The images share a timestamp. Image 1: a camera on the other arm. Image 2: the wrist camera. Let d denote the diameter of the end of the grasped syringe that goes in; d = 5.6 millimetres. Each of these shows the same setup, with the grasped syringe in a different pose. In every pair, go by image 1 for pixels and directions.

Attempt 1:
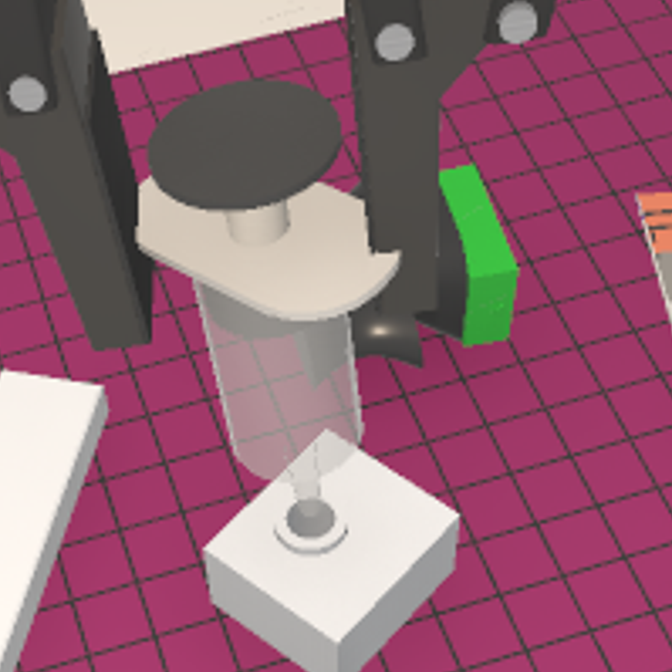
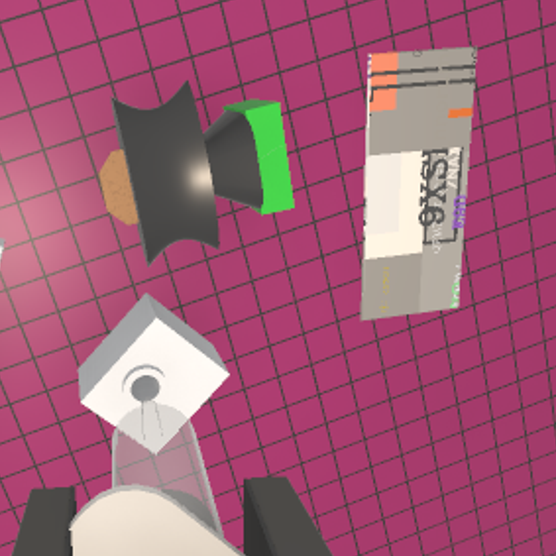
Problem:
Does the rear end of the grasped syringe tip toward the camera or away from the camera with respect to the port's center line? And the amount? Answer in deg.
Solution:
away, 5°
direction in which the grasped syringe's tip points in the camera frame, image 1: [0.13, 0.55, 0.82]
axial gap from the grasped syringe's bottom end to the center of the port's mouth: 0.006 m

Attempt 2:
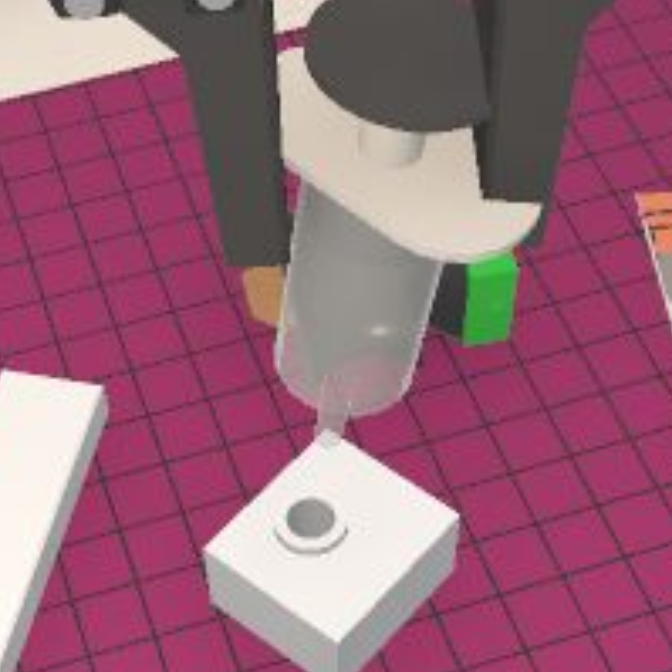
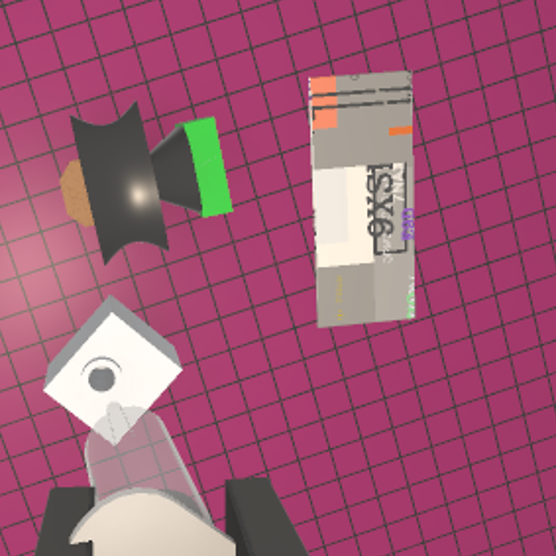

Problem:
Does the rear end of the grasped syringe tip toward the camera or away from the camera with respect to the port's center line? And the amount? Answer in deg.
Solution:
away, 1°
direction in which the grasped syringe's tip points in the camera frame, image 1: [-0.11, 0.48, 0.87]
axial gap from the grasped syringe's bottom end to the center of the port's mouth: 0.022 m

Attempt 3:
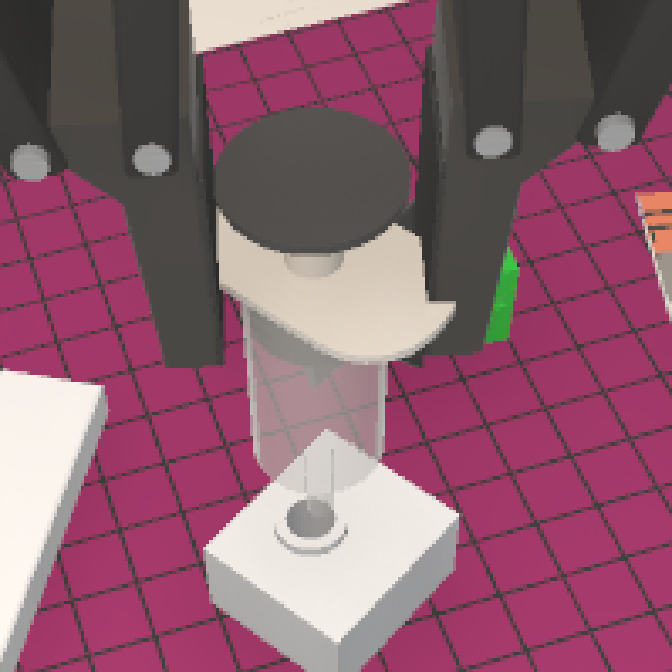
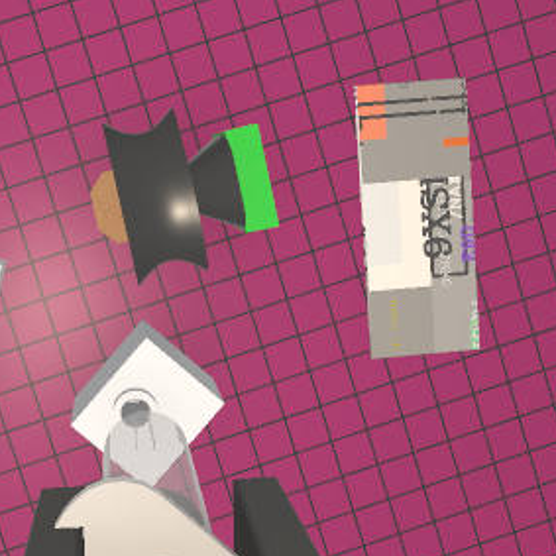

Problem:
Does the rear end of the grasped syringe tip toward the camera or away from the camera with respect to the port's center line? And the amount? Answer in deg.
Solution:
0°
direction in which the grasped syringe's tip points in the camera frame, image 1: [0.03, 0.48, 0.88]
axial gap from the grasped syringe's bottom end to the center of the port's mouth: 0.003 m
